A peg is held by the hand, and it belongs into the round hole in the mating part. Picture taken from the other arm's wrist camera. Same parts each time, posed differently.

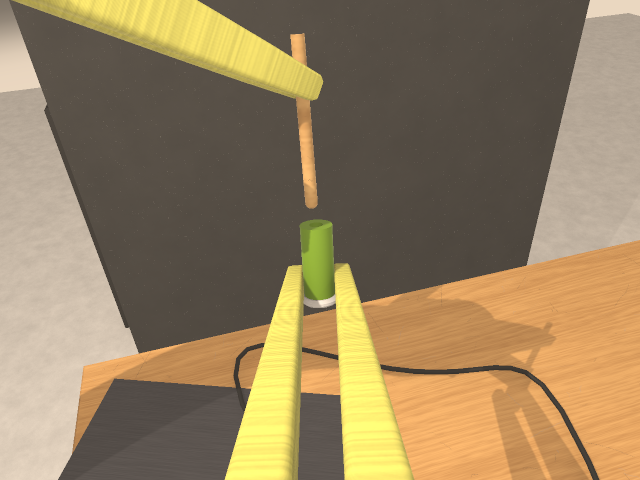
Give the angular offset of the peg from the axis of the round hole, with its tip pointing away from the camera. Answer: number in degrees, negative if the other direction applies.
2.3

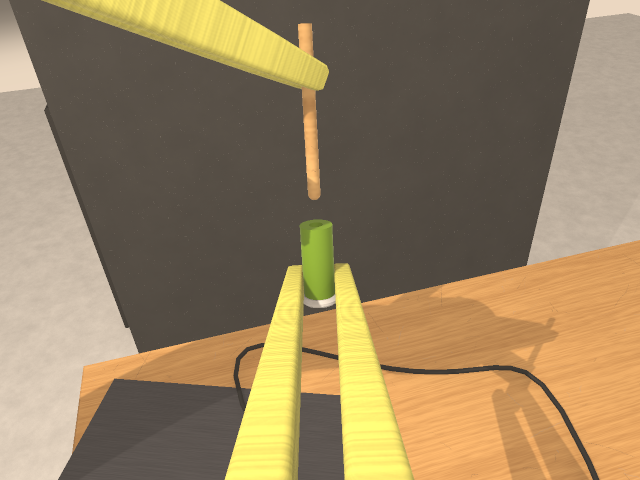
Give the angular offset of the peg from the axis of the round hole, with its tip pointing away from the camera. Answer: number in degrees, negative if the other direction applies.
0.0

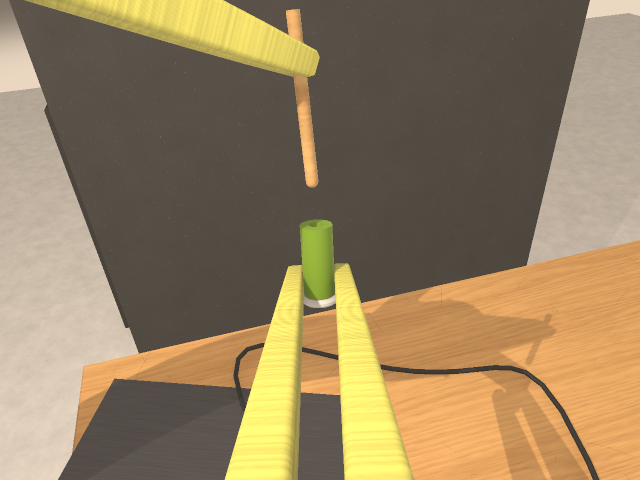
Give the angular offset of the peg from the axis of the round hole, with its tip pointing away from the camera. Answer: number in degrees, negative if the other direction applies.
0.8

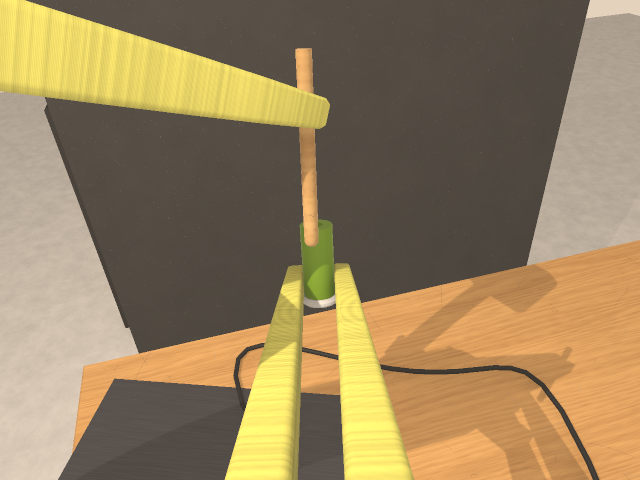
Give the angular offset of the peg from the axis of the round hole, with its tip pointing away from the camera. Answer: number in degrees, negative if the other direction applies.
2.8

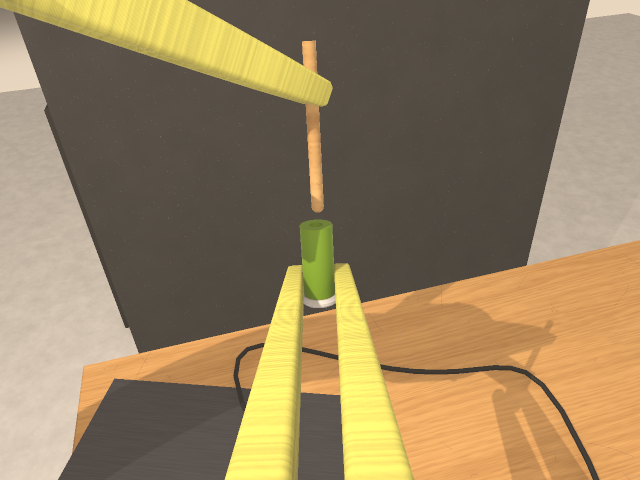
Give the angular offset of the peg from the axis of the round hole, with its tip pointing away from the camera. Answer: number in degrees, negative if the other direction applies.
0.0

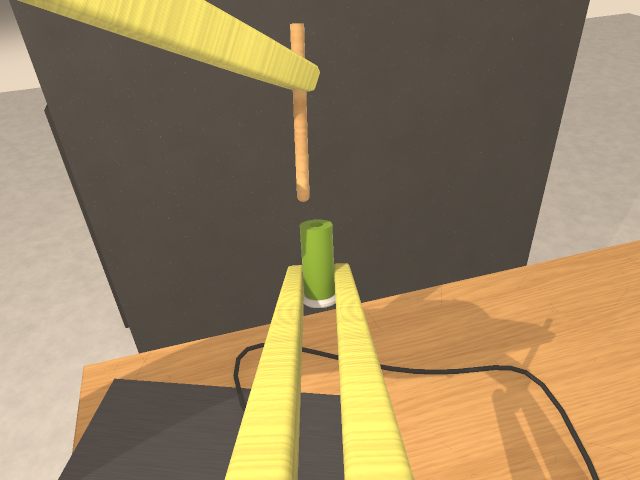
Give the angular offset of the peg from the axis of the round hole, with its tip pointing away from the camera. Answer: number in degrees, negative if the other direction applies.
-0.6

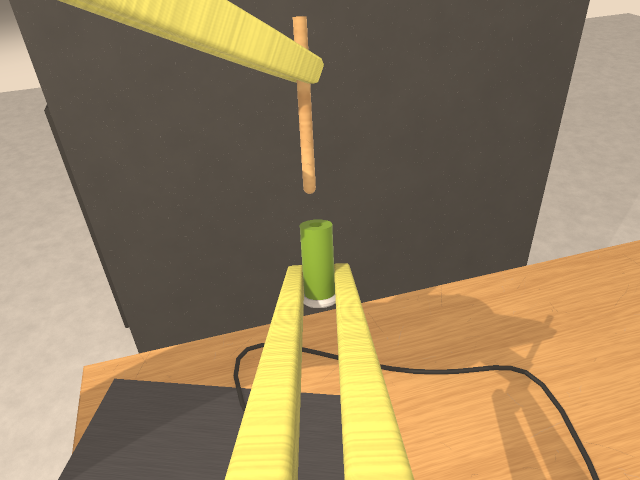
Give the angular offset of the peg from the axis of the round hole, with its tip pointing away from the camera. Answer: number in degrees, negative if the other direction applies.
0.0

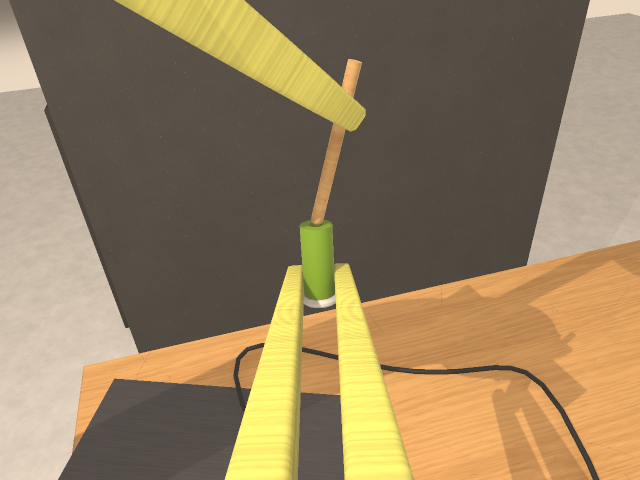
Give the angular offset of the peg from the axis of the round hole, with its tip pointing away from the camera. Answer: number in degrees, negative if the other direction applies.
8.8
